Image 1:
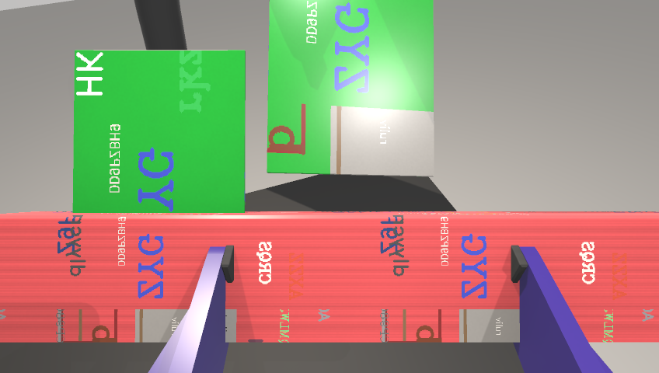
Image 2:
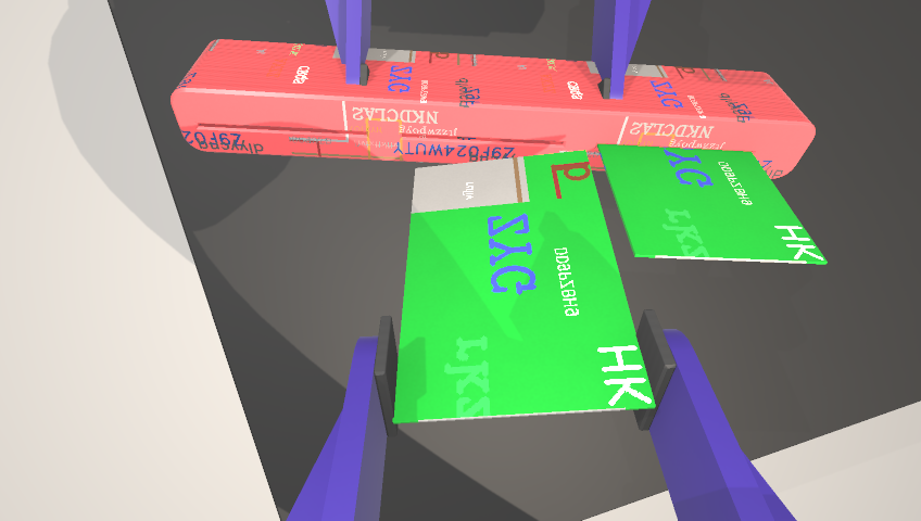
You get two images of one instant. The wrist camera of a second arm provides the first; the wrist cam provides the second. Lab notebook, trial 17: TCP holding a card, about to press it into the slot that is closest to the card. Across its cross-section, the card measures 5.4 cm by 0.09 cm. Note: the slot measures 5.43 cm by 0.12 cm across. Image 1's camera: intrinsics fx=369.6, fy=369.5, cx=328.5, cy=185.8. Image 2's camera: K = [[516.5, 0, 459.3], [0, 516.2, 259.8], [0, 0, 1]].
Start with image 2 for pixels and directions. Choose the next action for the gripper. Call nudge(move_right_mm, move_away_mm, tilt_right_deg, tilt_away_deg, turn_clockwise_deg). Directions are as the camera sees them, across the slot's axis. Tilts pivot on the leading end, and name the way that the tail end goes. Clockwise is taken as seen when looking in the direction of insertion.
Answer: nudge(-4.6, 0.1, 1, -1, 11)
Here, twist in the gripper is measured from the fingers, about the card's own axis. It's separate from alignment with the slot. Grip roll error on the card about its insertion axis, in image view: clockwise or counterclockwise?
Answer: counterclockwise
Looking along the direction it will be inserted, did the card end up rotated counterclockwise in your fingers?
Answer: Yes
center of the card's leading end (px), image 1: (353, 175)
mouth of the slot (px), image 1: (367, 212)
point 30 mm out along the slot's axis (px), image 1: (367, 118)
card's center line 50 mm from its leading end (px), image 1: (354, 19)
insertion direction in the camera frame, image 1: [0.00, 1.00, -0.02]
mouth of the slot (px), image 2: (483, 140)
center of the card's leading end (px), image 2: (499, 159)
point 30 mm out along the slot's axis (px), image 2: (487, 198)
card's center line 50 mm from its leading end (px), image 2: (509, 281)
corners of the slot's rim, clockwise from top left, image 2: (404, 134), (560, 142), (559, 146), (404, 138)
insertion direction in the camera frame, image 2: [-0.01, -0.73, 0.69]
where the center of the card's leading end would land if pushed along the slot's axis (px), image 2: (496, 138)
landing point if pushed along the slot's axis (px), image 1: (353, 212)
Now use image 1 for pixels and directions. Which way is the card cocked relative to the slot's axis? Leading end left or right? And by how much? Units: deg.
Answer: 0°
